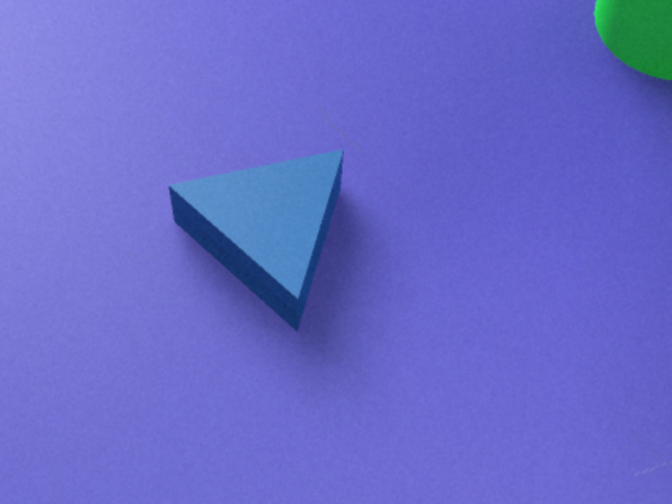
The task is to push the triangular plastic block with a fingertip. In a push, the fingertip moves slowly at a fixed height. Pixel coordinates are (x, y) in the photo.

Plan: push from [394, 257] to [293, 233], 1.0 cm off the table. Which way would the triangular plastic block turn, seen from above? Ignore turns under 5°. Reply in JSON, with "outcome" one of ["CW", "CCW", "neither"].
{"outcome": "neither"}
